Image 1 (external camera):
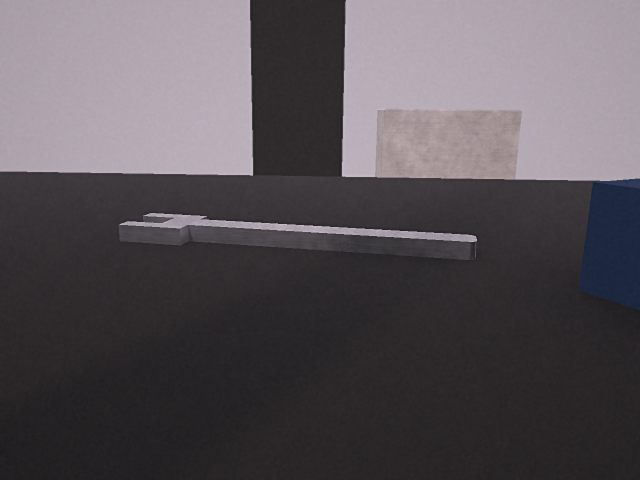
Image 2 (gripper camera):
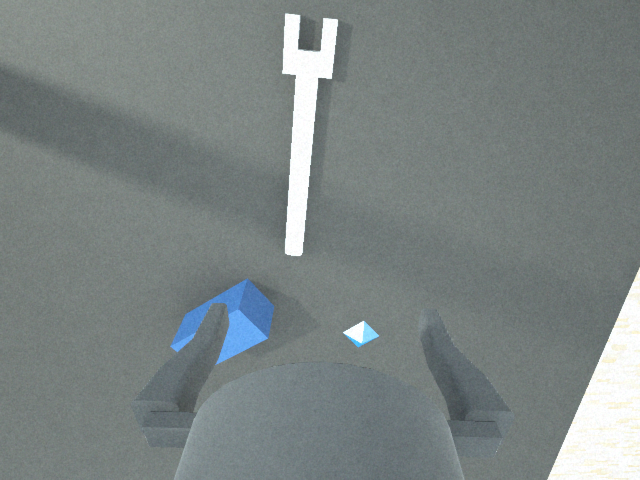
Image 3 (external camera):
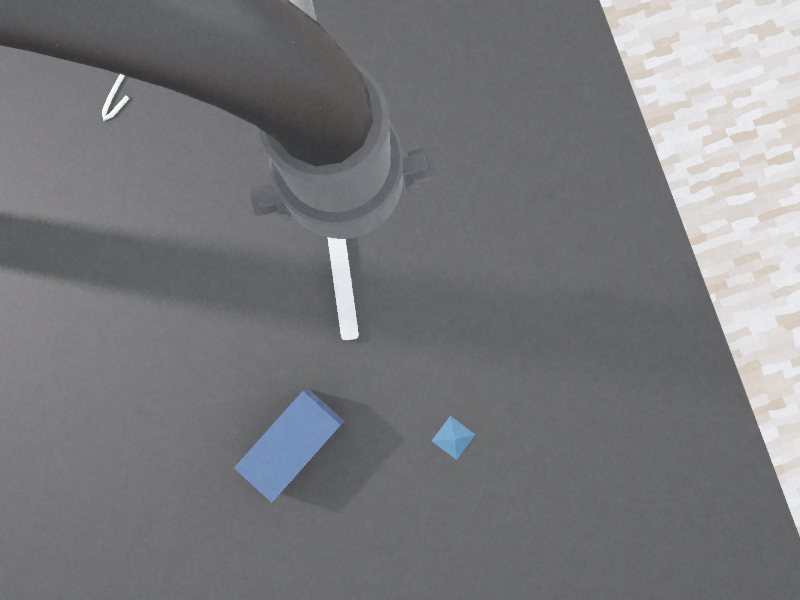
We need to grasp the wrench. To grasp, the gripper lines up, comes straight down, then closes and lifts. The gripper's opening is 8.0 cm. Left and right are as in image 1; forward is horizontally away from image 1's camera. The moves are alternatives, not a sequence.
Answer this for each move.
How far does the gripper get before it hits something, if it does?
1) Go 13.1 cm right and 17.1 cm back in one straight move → All the way
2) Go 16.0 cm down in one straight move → All the way
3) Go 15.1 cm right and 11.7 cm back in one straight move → All the way
